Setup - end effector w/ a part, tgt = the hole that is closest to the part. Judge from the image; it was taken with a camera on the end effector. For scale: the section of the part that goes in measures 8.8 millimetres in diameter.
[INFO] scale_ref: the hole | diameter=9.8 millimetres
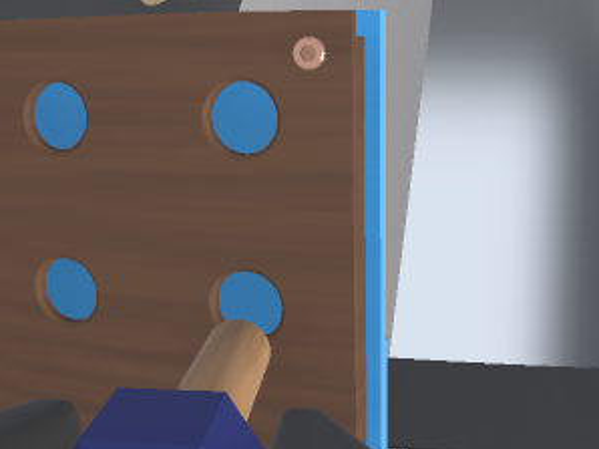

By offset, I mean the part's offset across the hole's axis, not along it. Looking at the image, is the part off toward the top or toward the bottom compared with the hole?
It's off toward the bottom of the image.
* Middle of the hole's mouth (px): (246, 307)
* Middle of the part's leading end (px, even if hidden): (239, 347)
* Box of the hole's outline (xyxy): [213, 272, 280, 341]
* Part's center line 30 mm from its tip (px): (195, 440)
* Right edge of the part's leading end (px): (263, 347)
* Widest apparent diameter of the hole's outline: 72 px
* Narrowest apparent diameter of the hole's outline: 63 px
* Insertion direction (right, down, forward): [0.19, -0.15, 0.97]
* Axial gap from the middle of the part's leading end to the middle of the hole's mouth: 2.8 mm
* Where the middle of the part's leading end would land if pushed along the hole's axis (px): (246, 340)
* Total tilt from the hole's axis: 11°
